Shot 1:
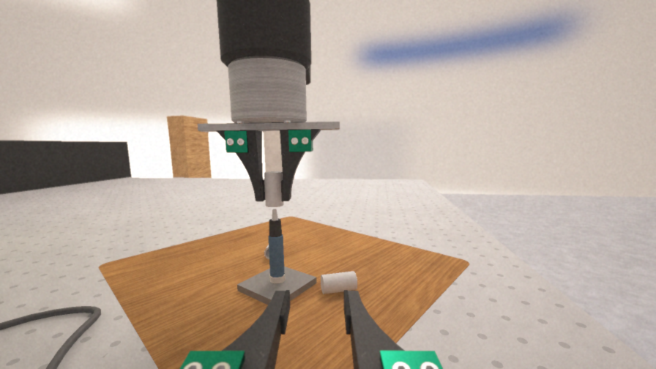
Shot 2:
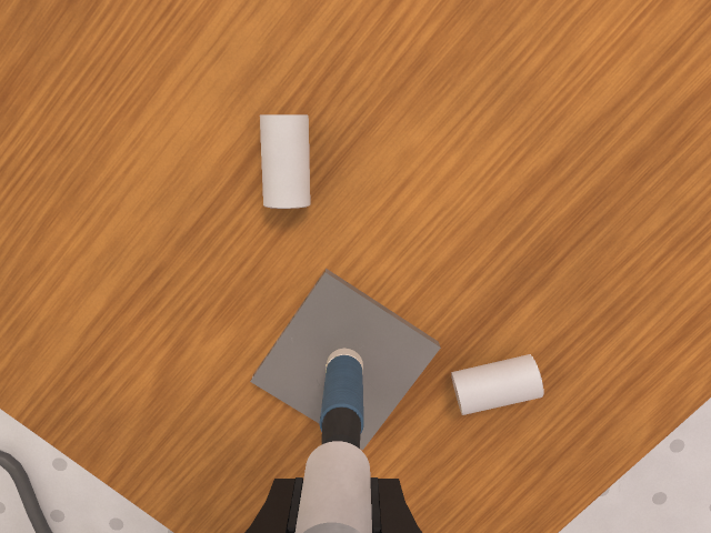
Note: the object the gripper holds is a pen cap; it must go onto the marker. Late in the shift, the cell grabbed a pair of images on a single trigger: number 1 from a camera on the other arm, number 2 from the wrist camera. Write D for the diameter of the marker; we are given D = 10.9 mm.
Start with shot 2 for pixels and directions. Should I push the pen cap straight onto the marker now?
No. Shift the pen cap 2.5 mm to the far side. Then guide it straight on.
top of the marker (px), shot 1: (274, 209)
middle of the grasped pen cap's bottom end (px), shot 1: (274, 205)
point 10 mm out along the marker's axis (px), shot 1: (274, 197)
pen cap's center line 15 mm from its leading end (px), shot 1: (273, 188)
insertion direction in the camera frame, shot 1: [0.02, 0.99, 0.15]
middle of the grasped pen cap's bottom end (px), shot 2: (337, 469)
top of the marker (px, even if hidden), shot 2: (339, 472)
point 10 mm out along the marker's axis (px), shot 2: (337, 498)
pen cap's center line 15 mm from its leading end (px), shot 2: (335, 511)
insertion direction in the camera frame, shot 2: [0.00, -0.23, 0.97]
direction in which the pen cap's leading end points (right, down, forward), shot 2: [0.01, -0.22, 0.97]
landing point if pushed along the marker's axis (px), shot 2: (338, 462)
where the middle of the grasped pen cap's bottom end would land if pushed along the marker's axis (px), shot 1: (274, 208)

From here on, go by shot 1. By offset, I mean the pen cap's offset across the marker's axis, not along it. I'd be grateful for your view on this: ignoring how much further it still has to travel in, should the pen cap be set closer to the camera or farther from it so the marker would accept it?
closer

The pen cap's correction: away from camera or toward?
Toward the camera.

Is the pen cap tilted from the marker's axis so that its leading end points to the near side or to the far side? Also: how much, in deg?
1 degree to the near side

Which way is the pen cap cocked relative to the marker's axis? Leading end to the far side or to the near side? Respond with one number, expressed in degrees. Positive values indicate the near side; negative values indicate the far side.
1
